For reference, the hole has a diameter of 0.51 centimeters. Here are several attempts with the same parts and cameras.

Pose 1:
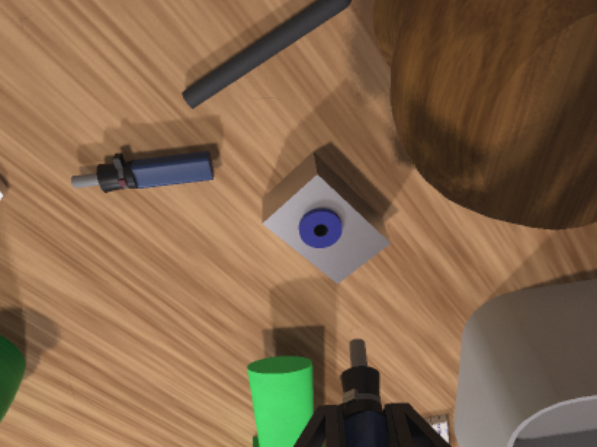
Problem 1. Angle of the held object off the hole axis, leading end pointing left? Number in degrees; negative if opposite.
-5
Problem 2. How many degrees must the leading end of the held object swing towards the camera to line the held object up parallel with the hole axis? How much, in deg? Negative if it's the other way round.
-9
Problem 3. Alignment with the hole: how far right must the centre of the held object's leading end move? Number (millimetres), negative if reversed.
-5.1

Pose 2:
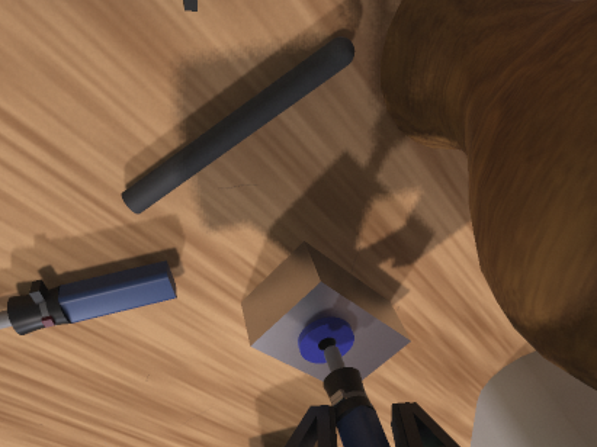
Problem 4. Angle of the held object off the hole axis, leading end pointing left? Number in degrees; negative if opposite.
0
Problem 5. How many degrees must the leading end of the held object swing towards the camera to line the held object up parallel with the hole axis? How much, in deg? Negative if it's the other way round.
0

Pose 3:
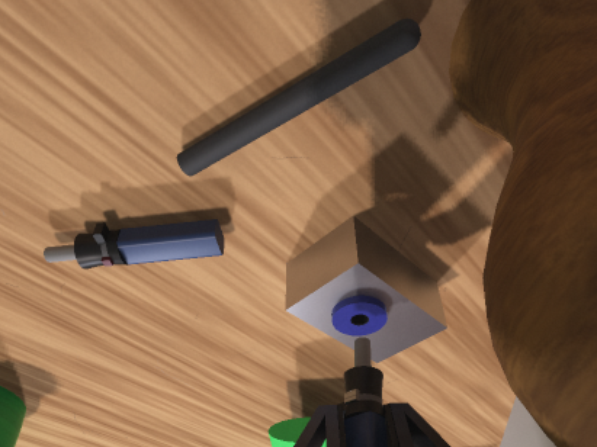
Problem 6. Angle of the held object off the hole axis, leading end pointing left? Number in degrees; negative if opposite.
-3
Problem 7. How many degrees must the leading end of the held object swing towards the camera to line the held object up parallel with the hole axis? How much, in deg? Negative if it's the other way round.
-1

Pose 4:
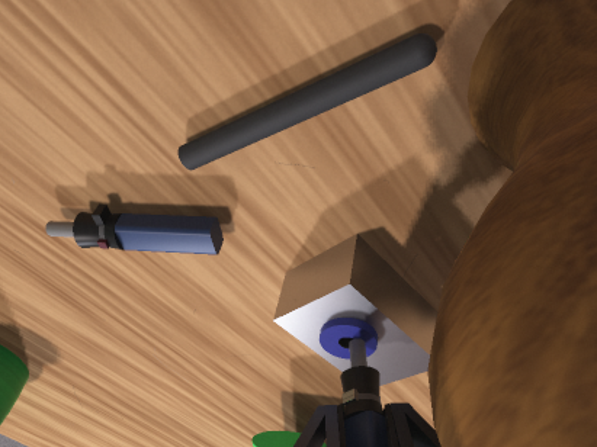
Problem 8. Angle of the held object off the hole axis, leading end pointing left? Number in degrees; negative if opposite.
10
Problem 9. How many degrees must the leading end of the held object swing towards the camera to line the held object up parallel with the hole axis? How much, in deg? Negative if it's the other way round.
0
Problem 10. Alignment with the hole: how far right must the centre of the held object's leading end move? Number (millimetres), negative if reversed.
-2.5

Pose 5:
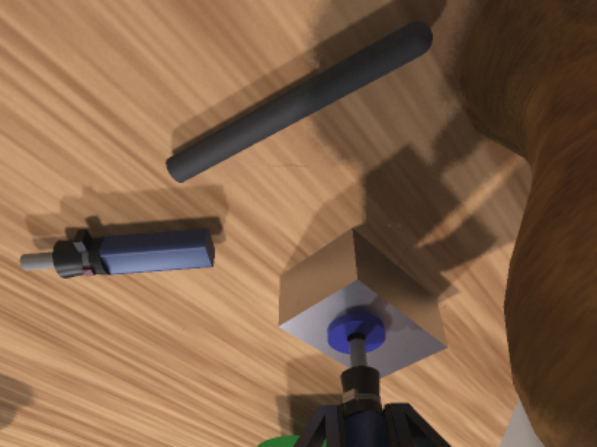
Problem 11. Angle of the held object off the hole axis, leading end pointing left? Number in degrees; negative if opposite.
0
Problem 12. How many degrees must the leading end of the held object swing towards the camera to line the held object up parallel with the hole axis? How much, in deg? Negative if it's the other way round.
0
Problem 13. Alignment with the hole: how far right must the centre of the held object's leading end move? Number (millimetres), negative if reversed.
0.0

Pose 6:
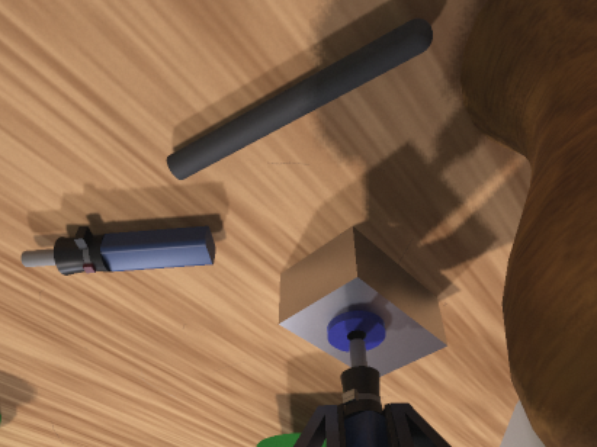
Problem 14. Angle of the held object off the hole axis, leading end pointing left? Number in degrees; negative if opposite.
0
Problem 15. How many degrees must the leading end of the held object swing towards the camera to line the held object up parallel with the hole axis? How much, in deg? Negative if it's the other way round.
0
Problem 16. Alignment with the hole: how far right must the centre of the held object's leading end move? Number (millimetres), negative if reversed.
0.0

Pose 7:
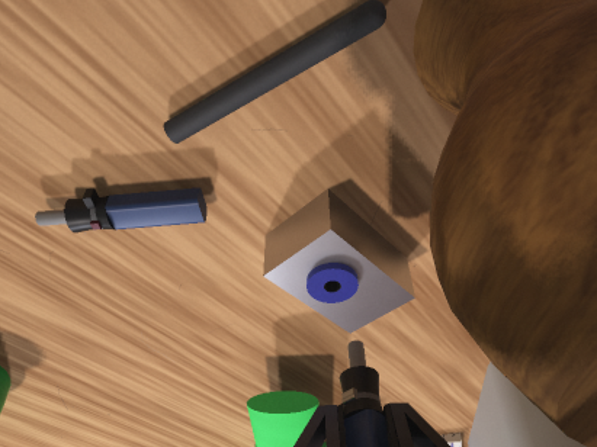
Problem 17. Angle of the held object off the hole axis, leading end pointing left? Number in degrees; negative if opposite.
1
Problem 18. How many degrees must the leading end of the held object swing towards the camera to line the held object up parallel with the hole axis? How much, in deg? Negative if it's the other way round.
2
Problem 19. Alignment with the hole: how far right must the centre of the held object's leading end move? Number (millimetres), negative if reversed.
-5.5

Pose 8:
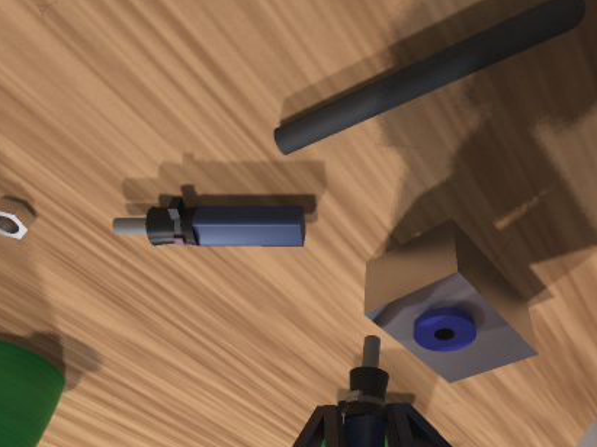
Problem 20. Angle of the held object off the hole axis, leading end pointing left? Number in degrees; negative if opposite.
-3
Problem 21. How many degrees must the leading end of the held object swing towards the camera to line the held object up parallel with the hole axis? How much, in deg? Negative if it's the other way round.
-7
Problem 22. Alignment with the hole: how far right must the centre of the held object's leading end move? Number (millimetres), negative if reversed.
19.0
